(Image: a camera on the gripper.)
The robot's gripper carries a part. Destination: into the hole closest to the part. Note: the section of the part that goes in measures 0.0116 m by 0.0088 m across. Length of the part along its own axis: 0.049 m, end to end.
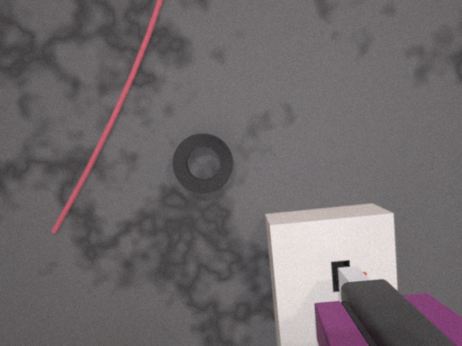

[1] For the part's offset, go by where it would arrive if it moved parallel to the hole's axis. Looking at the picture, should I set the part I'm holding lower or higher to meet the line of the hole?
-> lower
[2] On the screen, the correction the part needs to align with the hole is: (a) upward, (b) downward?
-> (b) downward
